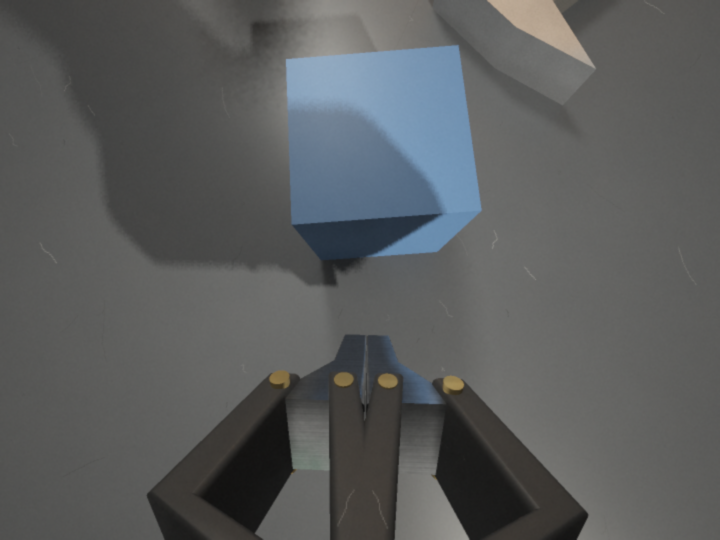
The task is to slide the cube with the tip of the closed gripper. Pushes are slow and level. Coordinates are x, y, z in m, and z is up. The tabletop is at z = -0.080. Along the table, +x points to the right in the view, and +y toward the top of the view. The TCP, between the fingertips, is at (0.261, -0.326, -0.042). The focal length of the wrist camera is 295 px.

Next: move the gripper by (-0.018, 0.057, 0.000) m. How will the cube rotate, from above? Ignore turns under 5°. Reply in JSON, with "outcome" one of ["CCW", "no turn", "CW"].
{"outcome": "CW"}

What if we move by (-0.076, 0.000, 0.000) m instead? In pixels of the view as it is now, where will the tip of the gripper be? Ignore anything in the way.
(134, 365)

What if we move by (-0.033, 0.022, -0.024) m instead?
(288, 300)
